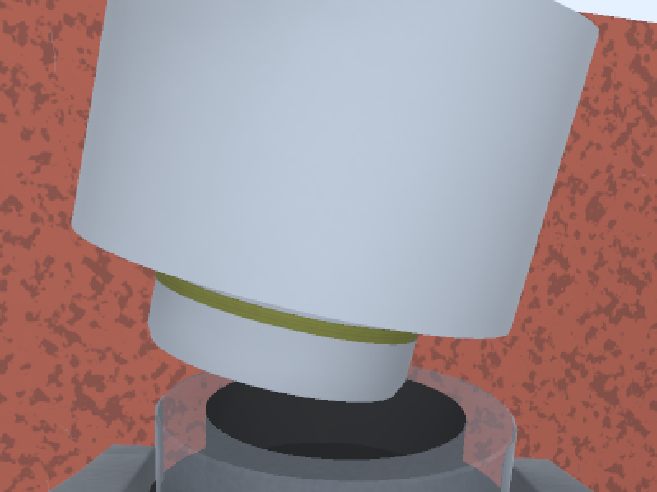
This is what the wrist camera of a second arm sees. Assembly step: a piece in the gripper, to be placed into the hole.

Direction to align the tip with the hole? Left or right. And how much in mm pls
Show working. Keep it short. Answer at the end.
Tip at (275, 360), hole at (336, 409)
Gap along the axis ≈ 6.0 mm
Pushed straight in, it lands at (274, 407)
Its miss has a component of 61.9 px left
Scale that way ≈ 8.18 px/mm
Offset = 61.9 / 8.18 = 7.6 mm
Final answer: 7.6 mm right
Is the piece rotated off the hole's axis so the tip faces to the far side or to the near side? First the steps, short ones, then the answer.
If it were straight, the piece would be seen about 72° from end-on
It's seen about 78° from end-on
Its tail end leans 78 - 72 = 6° to the far side, so its tip points to the near side
Final answer: Near side
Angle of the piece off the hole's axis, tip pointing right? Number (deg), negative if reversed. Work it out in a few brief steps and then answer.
Tip at (275, 360)
30 mm back along its center line: (334, 102)
If it were straight, that would be at (281, 95)
The difference has a component of 53.1 px right
At about 9.12 px/mm, that's 53.1 / 9.12 = 5.8 mm
Its tail end leans asin(5.8 / 30) = 11° that way, so its tip points left
Final answer: -11
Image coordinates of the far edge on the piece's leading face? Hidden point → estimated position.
(277, 336)
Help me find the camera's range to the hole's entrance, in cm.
13.3 cm
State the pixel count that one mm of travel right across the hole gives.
8.2
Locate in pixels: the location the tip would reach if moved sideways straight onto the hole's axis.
(338, 362)
